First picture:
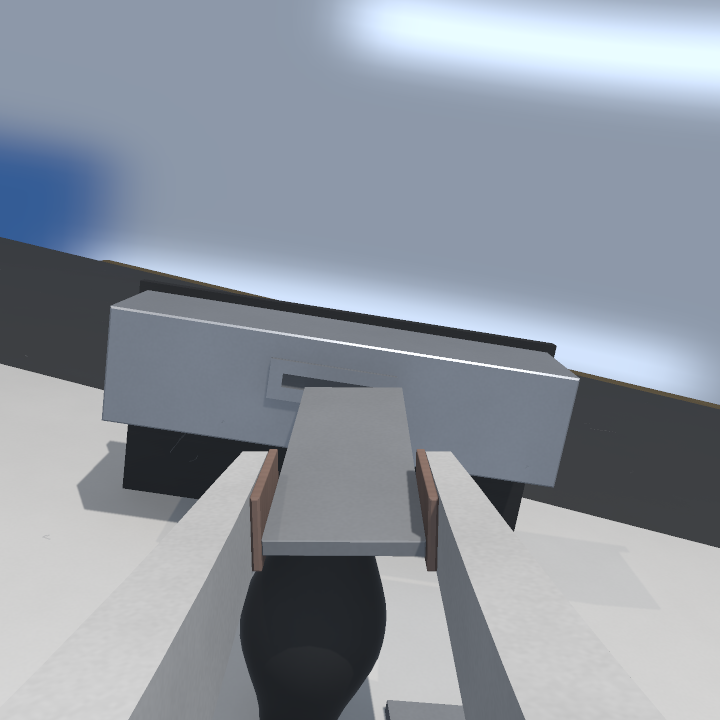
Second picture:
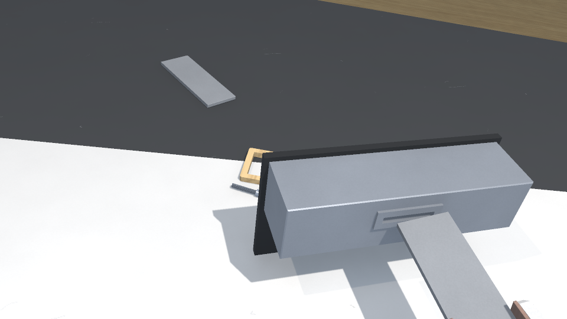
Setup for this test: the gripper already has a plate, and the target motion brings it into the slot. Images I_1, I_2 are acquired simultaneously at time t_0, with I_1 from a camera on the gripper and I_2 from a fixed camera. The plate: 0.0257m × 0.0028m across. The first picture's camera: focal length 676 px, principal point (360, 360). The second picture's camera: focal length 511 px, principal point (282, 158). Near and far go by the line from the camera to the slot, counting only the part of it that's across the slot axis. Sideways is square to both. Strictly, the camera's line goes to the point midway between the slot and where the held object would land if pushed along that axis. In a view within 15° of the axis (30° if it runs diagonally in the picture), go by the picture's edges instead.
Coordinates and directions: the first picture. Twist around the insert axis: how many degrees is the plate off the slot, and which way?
9°, counterclockwise
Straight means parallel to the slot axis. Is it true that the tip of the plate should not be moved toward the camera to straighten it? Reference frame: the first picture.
Yes
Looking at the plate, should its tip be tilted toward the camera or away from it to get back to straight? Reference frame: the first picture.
away
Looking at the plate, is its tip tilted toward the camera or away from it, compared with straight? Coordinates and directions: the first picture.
toward
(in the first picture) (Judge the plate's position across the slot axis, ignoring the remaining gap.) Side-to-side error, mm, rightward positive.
5.9 mm
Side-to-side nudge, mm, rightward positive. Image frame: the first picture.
-5.9 mm
